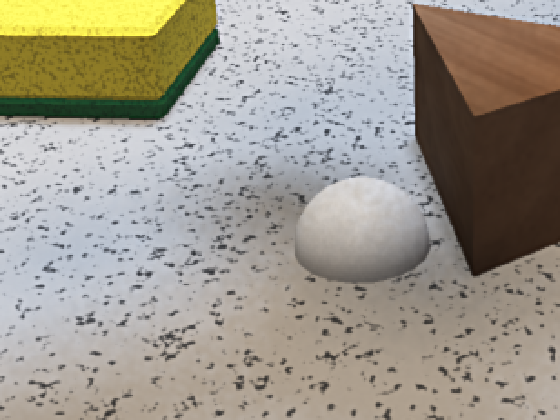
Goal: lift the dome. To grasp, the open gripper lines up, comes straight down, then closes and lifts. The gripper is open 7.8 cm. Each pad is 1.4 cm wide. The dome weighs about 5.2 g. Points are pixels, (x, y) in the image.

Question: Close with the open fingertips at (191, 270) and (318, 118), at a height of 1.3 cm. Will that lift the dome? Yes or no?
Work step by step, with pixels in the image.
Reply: Way in: clear.
Between the pads: nothing. They close 0.8 cm to the side of it.
Answer: No
